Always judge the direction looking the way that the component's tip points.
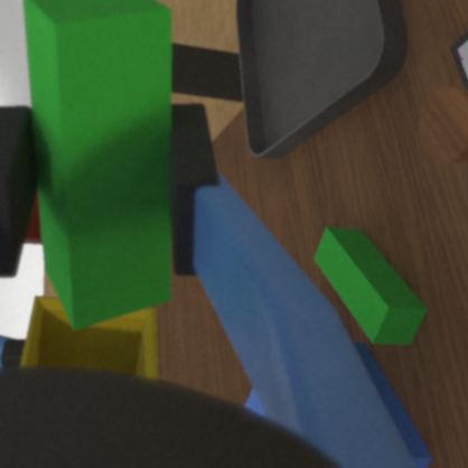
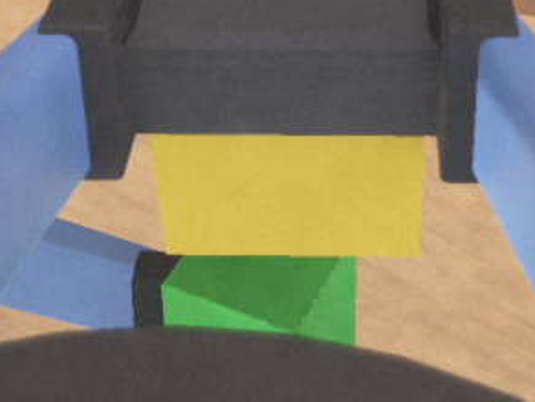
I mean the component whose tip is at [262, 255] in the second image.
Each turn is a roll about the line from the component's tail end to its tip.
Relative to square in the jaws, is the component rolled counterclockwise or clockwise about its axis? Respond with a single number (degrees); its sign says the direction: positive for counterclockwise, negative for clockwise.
23.1
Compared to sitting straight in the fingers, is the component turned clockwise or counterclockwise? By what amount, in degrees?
counterclockwise, 23.1°
